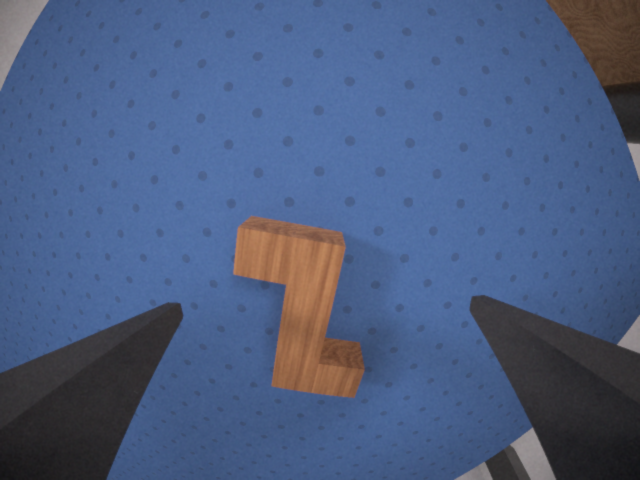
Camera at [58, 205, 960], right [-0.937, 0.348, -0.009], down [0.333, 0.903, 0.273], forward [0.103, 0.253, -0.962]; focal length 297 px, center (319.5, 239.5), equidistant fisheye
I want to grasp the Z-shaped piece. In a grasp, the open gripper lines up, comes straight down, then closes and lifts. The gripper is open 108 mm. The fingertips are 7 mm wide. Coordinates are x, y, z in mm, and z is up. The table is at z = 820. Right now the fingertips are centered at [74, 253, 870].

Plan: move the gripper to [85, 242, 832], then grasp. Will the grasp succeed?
Yes

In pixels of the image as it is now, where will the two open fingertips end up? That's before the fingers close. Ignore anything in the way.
[186, 257] and [410, 253]
